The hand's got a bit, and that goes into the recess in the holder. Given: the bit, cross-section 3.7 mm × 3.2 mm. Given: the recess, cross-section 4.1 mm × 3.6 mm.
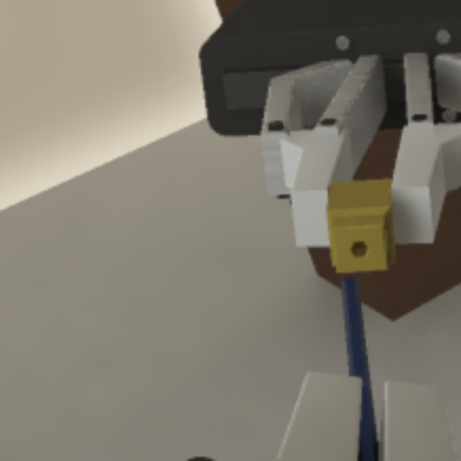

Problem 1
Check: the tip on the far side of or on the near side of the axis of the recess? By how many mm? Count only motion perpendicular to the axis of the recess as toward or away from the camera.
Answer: 2.9 mm to the near side

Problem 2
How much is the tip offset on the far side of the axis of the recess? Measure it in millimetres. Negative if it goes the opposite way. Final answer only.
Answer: -2.9

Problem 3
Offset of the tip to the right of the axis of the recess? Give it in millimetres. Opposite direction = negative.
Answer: -1.5

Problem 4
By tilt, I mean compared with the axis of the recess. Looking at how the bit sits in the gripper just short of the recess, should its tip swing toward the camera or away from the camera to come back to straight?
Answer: Its tip should swing 2° away from the camera.

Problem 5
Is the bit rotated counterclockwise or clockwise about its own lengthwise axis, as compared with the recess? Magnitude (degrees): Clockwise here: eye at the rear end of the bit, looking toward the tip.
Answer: Can't tell exactly from this view: somewhere between 27° clockwise and 7° counterclockwise. I'd look again from closer, or from another side.

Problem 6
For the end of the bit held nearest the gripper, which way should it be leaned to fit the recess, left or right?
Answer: left
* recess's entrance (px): [359, 249]
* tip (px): [349, 283]
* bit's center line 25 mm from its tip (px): [357, 354]
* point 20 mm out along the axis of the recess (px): [356, 294]
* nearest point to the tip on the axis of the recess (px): [355, 296]
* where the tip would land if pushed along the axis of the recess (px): [354, 237]
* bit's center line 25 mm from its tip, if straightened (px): [343, 349]
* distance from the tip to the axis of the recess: 3.2 mm
